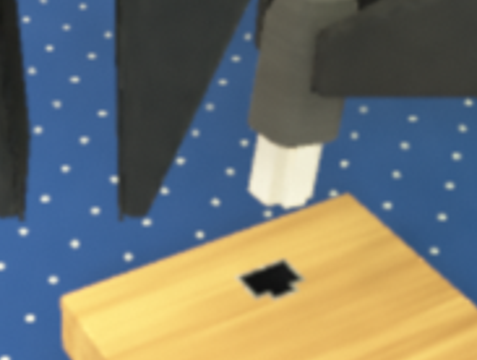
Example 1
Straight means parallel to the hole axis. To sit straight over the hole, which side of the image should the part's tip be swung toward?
Right
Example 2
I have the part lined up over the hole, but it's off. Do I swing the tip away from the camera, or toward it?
Away from the camera.
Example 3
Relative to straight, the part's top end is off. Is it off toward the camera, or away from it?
away
